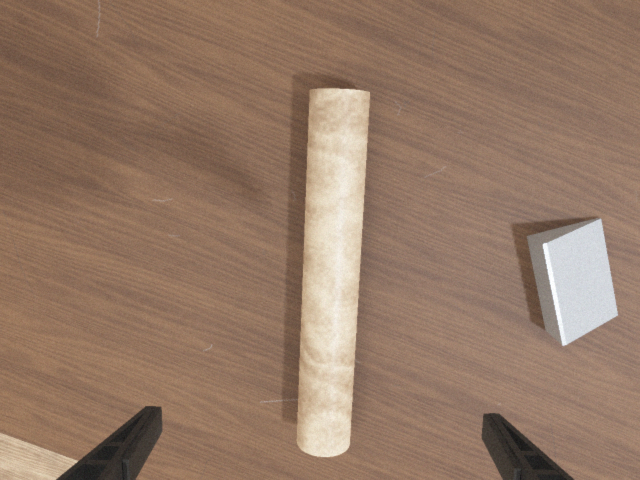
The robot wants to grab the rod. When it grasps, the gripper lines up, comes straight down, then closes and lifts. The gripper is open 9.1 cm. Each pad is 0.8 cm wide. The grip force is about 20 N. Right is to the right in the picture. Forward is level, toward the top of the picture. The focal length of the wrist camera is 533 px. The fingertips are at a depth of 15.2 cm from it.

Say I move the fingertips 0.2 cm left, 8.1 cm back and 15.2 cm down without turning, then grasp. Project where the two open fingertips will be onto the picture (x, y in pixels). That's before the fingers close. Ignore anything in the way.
(244, 411) and (397, 415)

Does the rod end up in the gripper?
Yes
